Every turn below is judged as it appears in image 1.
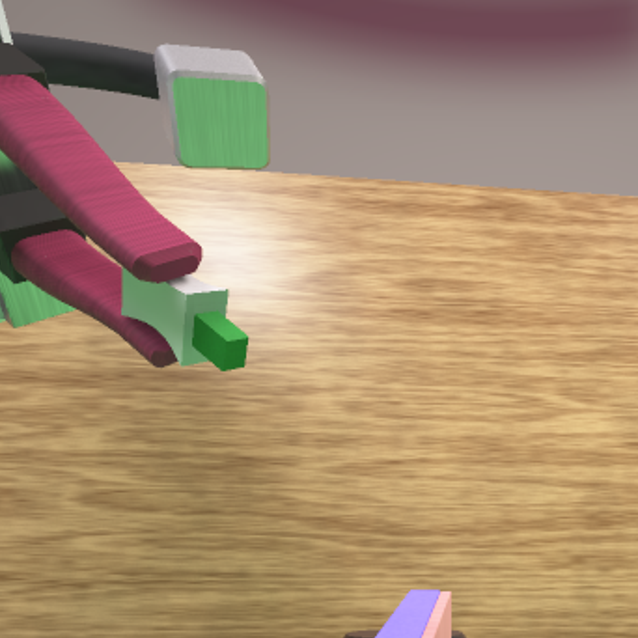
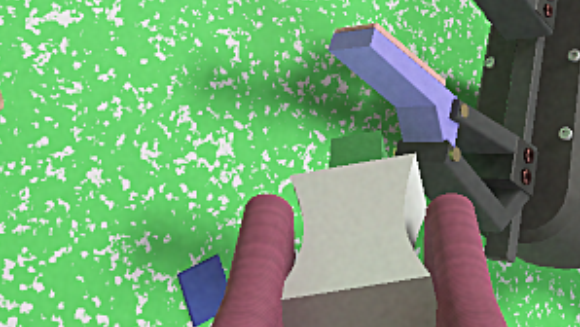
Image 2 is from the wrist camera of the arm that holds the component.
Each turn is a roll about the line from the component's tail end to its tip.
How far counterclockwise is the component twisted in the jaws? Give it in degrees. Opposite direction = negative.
-12
